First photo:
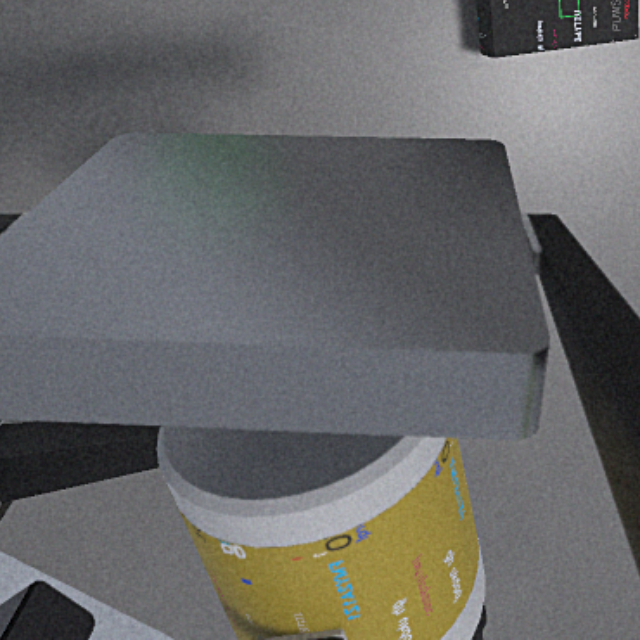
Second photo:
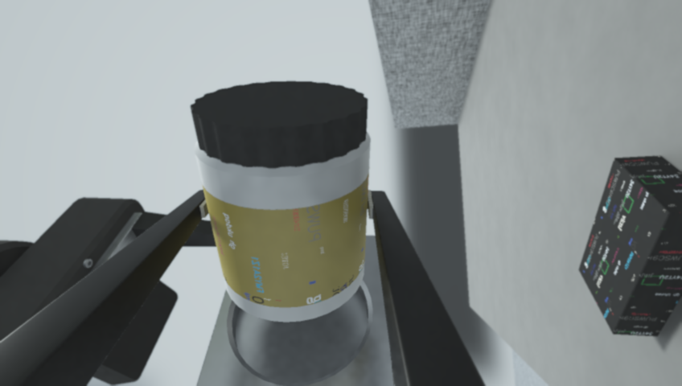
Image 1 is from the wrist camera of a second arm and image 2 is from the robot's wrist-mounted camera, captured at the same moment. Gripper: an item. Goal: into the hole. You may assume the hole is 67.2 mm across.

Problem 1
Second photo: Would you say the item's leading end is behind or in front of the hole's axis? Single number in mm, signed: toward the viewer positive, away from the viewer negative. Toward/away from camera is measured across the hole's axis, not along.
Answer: -5.1
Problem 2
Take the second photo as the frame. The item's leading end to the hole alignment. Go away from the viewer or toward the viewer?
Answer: toward
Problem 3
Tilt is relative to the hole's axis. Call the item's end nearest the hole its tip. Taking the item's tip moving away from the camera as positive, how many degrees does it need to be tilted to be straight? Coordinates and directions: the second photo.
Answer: 11°
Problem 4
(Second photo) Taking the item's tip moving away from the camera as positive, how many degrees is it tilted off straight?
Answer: -11°
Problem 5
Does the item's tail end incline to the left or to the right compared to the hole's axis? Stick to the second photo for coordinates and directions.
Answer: right
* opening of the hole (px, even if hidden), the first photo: [266, 286]
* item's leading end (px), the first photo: [298, 391]
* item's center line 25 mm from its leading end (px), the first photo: [326, 476]
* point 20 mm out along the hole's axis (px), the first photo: [273, 368]
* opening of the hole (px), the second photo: [300, 308]
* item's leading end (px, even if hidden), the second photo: [296, 268]
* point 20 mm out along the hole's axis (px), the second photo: [297, 285]
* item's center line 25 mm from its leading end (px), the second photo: [292, 223]
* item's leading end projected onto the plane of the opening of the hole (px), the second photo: [300, 298]
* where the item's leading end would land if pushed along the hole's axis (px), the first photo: [291, 289]
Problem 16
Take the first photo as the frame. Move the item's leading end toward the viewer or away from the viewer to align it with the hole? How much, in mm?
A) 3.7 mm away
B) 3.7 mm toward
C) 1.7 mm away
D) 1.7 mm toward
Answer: C
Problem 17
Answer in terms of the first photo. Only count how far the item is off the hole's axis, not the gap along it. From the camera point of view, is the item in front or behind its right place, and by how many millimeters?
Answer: In front, 1.7 mm
